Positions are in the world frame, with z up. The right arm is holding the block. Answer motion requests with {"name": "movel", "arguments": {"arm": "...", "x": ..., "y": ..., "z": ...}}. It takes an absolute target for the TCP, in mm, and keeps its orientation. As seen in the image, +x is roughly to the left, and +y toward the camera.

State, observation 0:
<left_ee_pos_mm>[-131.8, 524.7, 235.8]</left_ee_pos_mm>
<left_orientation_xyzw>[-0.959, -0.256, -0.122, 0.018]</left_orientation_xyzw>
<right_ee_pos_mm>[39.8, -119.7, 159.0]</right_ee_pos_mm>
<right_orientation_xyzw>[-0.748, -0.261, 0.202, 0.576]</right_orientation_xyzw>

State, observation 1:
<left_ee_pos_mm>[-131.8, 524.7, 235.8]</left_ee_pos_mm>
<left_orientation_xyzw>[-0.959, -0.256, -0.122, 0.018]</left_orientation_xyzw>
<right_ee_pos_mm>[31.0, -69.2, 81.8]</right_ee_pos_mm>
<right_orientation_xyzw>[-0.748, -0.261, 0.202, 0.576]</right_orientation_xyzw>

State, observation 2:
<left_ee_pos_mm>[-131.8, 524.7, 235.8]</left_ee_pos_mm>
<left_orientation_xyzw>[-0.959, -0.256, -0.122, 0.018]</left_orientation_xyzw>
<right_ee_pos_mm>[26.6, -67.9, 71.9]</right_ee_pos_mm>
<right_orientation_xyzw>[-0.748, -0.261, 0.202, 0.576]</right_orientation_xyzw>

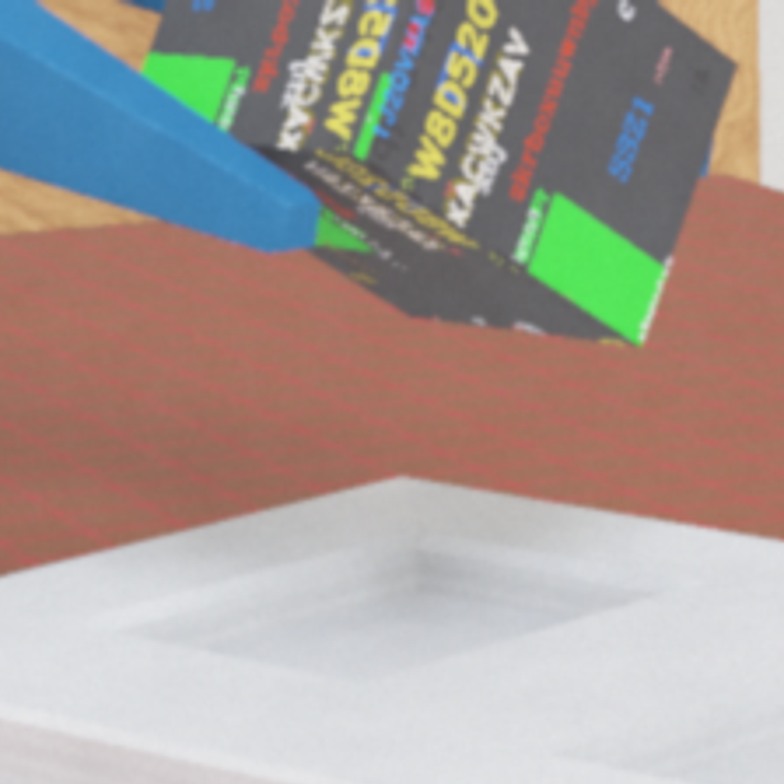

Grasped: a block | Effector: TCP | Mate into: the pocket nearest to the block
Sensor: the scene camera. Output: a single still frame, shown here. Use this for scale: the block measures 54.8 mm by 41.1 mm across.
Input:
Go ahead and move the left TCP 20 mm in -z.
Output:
{"name": "movel", "arguments": {"arm": "left", "x": -131.8, "y": 524.7, "z": 215.8}}

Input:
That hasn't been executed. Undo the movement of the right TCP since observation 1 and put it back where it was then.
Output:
{"name": "movel", "arguments": {"arm": "right", "x": 31.0, "y": -69.2, "z": 81.8}}
